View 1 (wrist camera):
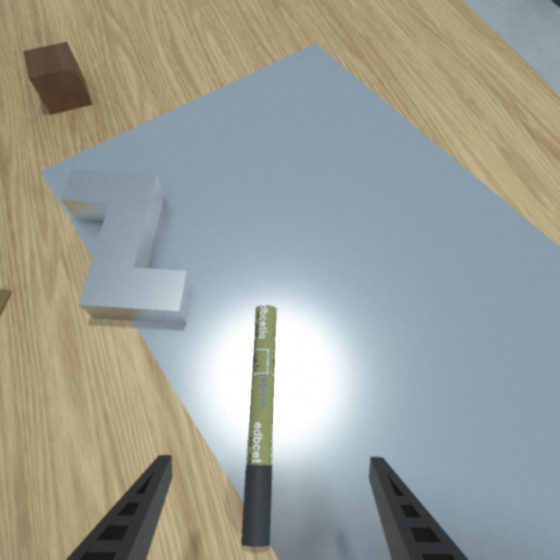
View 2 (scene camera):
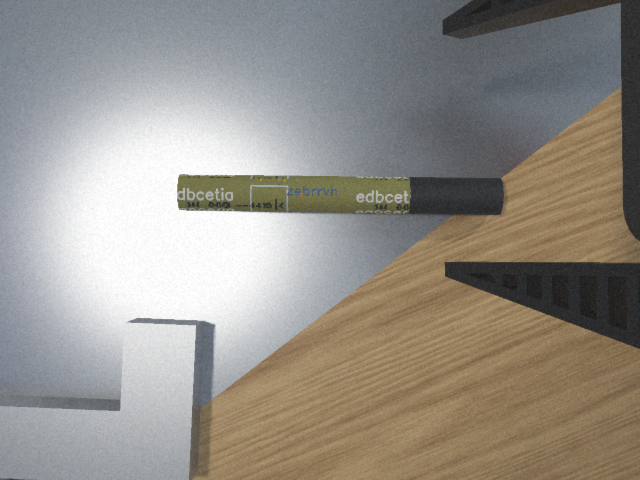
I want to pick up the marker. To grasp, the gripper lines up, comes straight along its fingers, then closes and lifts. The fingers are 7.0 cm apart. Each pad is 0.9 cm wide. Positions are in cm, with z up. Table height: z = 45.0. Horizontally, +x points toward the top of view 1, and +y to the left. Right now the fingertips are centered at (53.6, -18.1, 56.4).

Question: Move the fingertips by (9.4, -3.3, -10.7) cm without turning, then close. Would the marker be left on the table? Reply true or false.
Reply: true

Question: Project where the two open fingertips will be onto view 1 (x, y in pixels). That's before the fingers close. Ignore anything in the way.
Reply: (270, 321) and (369, 323)
